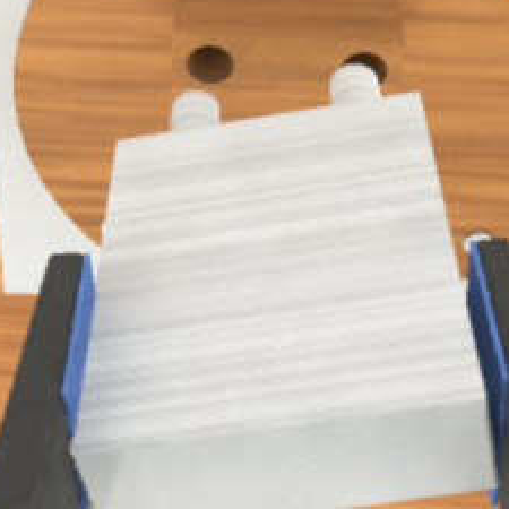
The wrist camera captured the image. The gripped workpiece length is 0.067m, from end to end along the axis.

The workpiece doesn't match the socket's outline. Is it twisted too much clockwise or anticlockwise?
anticlockwise

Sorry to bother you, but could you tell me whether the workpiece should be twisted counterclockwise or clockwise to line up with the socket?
Clockwise

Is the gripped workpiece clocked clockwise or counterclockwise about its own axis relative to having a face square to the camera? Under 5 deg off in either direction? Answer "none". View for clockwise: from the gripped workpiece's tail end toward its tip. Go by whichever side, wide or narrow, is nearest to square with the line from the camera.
counterclockwise

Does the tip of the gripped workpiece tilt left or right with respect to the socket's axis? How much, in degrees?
1 deg left

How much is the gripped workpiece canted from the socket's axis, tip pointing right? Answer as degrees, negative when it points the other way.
-1

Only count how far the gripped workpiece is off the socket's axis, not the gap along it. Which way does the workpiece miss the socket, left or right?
left

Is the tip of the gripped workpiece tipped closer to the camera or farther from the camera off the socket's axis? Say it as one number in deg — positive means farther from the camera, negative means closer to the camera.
1

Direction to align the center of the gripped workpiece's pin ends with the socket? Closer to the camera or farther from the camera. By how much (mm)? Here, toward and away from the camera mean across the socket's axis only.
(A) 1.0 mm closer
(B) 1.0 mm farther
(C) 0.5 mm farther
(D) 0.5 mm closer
B

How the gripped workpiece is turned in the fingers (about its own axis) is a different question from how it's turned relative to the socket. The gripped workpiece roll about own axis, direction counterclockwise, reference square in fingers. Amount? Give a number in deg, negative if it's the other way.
9
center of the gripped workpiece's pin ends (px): (274, 94)
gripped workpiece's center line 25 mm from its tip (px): (278, 202)
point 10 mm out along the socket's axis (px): (287, 105)
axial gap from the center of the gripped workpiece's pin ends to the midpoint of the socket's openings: 8.3 mm
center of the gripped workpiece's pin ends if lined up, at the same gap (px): (287, 99)
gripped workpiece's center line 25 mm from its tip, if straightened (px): (274, 203)
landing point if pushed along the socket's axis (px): (274, 63)
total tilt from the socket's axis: 2 deg
